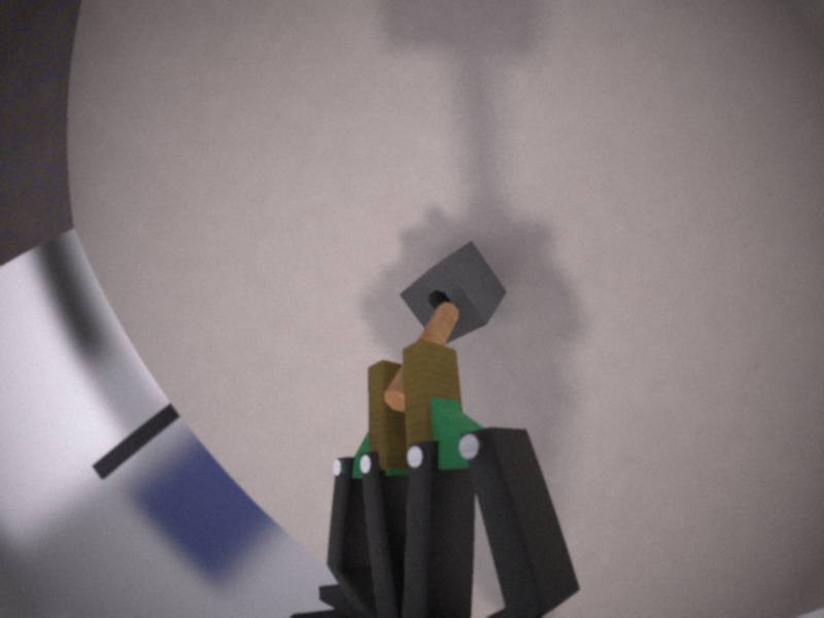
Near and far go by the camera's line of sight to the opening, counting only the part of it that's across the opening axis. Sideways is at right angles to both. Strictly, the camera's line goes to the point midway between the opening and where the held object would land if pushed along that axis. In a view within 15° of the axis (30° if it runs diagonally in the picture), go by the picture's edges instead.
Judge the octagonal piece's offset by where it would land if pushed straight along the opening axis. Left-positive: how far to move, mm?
4.8 mm
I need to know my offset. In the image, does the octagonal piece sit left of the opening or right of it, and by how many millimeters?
Right of it, 4.8 mm
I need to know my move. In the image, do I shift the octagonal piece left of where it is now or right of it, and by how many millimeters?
Left of it, 4.8 mm
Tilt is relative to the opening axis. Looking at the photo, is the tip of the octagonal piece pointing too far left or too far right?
It's pointing too far left.
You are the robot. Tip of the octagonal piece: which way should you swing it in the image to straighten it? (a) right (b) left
a
